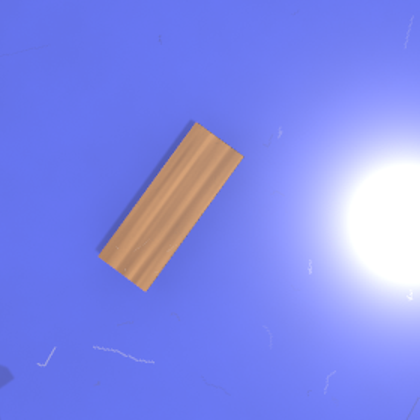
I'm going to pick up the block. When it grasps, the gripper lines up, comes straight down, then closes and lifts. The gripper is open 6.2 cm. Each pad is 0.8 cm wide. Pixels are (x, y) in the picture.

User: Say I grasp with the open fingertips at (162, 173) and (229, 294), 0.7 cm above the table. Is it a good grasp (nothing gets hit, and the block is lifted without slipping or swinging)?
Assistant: No.
